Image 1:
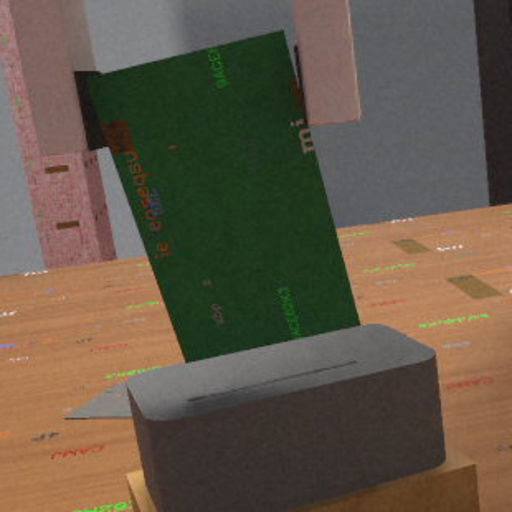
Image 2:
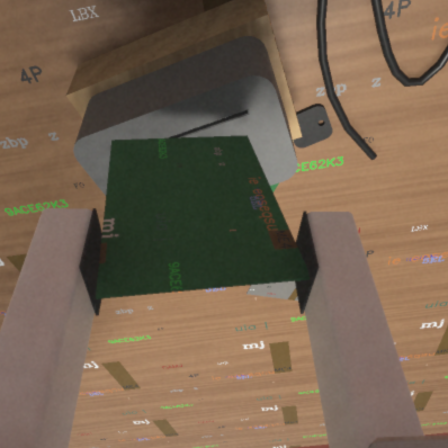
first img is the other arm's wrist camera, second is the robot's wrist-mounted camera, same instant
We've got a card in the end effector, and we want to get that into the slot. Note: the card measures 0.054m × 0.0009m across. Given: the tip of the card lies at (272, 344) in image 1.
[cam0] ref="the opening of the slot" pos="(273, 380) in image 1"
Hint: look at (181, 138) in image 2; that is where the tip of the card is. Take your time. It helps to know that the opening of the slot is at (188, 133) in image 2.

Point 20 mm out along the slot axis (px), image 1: (264, 318)
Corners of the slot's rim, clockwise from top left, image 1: (188, 399), (352, 361), (354, 362), (189, 400)
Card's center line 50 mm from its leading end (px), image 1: (223, 185)
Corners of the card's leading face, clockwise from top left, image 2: (115, 139), (243, 135), (243, 137), (115, 141)
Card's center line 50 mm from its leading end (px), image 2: (193, 207)
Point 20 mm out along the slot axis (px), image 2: (187, 161)
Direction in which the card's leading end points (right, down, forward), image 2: [-0.17, -0.64, 0.75]
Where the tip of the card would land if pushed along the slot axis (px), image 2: (182, 119)
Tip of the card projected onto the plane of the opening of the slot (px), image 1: (278, 386)
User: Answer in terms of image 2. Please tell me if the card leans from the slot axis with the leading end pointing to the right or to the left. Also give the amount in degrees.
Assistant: Left, 6°
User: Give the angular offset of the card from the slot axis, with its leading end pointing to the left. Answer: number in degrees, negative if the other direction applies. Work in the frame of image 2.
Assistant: 6
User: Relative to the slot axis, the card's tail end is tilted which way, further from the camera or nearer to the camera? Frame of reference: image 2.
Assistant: Nearer
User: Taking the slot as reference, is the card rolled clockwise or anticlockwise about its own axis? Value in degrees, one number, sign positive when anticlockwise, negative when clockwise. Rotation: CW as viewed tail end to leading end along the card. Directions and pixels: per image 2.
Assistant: -23
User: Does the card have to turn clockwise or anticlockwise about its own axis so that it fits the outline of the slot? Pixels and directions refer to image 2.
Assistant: Anticlockwise
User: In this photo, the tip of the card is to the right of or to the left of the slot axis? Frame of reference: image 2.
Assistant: Left
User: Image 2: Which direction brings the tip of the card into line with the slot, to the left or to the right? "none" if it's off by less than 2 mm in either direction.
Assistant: Right
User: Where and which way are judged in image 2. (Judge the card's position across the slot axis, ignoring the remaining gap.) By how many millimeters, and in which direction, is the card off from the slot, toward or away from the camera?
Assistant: 6 mm toward the camera
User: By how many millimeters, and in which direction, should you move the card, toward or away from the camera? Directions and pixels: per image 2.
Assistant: 6 mm away from the camera
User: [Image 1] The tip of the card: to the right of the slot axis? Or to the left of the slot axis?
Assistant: Right
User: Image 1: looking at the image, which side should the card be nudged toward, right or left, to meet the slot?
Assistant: left
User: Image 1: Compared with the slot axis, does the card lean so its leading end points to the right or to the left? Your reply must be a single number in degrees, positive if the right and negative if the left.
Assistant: 8
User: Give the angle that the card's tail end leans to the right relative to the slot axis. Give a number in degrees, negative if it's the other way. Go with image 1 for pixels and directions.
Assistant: -8
